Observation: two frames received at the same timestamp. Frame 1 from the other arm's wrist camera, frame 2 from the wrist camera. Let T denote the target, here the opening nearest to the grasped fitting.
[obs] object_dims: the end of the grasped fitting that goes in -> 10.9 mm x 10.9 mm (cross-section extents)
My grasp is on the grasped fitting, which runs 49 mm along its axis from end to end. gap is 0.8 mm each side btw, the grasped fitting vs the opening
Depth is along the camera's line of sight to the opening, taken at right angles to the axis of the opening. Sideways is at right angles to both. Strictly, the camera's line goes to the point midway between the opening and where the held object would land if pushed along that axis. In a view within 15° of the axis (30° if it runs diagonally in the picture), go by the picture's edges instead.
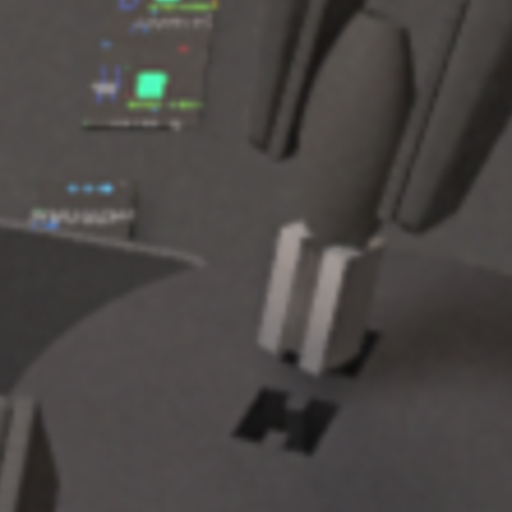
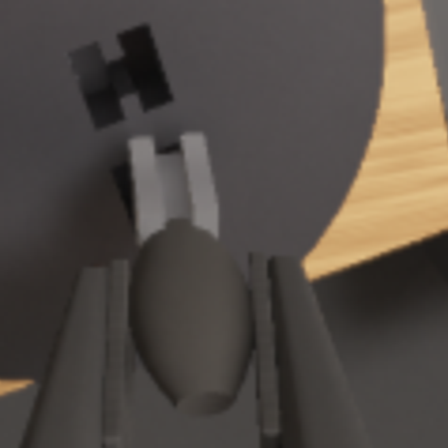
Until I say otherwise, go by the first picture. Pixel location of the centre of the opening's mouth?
x=330, y=346

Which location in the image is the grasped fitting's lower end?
x=308, y=350

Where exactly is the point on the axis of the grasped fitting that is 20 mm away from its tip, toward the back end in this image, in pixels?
x=336, y=225

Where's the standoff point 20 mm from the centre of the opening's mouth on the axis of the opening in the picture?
x=331, y=230

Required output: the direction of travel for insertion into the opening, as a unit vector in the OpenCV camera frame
[-0.01, 0.73, 0.69]

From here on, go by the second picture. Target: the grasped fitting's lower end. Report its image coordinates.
x=167, y=164

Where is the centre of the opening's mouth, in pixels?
x=161, y=189

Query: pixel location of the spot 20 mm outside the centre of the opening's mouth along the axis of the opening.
x=184, y=245

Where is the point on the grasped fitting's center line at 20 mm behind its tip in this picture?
x=180, y=250

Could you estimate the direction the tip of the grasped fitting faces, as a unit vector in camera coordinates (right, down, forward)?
[-0.10, -0.72, 0.68]

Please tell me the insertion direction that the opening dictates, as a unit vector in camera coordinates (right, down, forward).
[-0.17, -0.53, 0.83]

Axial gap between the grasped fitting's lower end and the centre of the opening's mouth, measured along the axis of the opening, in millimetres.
1.8 mm

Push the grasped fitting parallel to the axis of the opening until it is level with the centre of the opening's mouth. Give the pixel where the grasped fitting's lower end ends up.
x=165, y=160

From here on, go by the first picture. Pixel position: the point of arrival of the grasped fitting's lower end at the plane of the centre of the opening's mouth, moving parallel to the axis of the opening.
x=308, y=360

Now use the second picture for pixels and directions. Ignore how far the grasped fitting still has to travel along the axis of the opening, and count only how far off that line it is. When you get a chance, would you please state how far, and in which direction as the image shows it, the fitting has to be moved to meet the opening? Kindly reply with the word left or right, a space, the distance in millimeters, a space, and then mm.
left 2.3 mm

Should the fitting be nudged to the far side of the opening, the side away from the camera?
Yes

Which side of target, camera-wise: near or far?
Near.

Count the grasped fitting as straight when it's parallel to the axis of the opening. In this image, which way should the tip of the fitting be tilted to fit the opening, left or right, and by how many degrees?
Left, 9 degrees

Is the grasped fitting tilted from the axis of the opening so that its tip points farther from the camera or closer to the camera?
Closer

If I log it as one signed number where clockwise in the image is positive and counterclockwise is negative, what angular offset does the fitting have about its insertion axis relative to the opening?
15°

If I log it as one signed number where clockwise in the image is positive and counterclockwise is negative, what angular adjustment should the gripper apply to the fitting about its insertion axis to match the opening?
-15°

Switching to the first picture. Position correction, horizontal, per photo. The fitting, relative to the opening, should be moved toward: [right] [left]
Right

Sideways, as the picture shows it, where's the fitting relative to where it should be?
Too far left
